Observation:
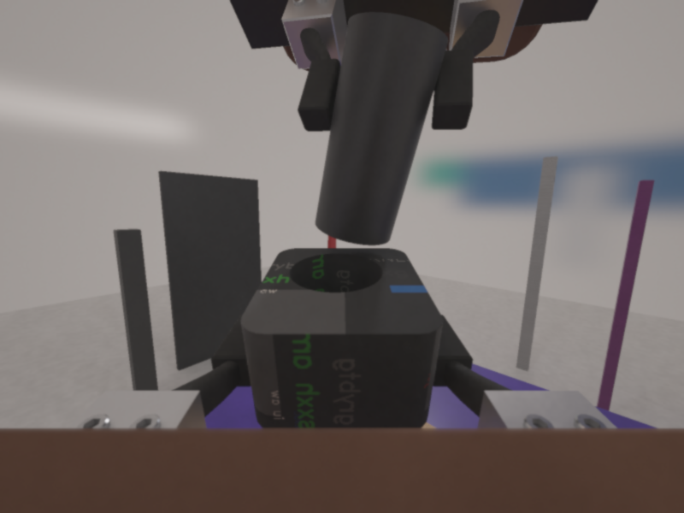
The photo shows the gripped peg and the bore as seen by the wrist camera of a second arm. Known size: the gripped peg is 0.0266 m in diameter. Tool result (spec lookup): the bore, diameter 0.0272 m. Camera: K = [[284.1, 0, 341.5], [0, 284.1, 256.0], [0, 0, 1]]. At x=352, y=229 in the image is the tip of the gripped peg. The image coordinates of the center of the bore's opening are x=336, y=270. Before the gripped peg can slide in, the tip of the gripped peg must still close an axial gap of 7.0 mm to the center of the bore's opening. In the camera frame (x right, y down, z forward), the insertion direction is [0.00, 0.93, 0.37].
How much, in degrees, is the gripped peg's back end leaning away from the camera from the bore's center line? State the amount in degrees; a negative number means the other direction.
-3
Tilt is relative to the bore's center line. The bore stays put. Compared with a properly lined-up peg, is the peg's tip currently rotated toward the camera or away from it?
The tip is rotated 3° away from the camera.
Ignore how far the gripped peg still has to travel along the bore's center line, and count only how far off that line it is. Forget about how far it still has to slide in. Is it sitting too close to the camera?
No
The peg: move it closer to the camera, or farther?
Closer
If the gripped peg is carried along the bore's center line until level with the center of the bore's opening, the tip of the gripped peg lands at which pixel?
x=352, y=247
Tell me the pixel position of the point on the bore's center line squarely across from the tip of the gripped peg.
x=335, y=247
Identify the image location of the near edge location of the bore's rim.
x=334, y=292
